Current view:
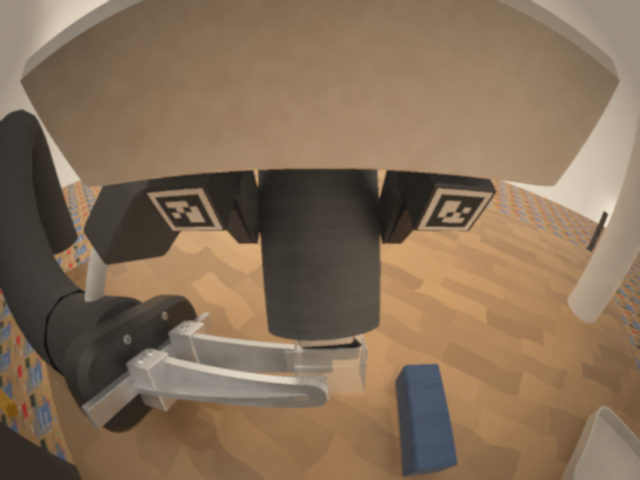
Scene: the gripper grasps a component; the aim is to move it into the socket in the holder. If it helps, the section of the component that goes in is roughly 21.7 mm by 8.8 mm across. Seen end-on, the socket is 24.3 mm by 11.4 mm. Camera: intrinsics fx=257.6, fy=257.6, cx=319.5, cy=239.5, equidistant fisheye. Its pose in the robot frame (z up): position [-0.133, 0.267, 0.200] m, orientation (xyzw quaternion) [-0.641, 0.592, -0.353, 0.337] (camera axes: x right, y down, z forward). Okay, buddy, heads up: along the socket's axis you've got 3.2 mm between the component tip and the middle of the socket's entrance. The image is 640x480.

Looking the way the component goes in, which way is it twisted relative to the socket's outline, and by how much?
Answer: Counterclockwise, 4°
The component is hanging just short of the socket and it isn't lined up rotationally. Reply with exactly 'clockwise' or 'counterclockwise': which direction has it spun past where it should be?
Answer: counterclockwise
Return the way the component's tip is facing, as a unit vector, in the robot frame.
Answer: [-0.44, -0.11, -0.89]
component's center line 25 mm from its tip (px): (322, 281)
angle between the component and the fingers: 52°
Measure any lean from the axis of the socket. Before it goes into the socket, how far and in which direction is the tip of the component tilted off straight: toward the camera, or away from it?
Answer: 2° toward the camera
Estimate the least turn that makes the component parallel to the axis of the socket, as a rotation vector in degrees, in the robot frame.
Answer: [2, -2, -1]
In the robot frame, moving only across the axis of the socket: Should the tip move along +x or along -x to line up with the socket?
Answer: +x
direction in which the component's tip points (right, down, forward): [0.04, 1.00, 0.09]
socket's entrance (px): (330, 341)
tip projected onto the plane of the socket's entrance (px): (325, 347)
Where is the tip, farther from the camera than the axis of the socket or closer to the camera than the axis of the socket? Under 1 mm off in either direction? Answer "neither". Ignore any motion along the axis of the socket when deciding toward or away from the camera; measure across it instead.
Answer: closer
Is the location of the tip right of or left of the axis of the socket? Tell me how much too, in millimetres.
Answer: 2.2 mm left
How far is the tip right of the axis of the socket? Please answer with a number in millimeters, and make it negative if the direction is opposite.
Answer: -2.2
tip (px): (325, 340)
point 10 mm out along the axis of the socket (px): (330, 320)
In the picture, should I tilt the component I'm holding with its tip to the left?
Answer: Yes
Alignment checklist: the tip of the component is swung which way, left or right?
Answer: right
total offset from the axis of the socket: 5.5 mm
